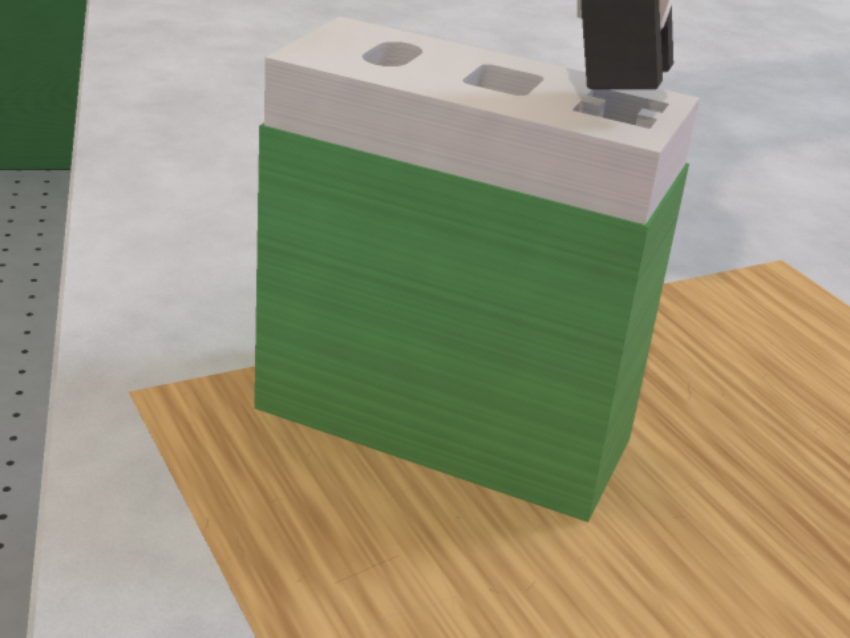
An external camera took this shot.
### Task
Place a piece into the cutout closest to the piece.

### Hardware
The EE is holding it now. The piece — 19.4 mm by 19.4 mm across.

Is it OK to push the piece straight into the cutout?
No. Swing the piece's top 12.6° right, pivoting on its tip. Move the piece 1 mm left. Then push it straight in.
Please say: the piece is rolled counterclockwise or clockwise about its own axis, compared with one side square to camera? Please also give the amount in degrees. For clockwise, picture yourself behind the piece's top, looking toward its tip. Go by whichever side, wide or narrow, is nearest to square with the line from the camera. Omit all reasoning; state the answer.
Clockwise, 14.9°
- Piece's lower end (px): (630, 78)
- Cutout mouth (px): (621, 106)
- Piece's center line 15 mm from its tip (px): (628, 24)
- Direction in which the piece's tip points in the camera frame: [0.13, 0.87, 0.48]
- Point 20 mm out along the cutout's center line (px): (634, 37)
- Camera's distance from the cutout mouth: 35.0 cm
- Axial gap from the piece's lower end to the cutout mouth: 9 mm
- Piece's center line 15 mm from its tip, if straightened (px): (640, 25)
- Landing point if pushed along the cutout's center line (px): (625, 108)
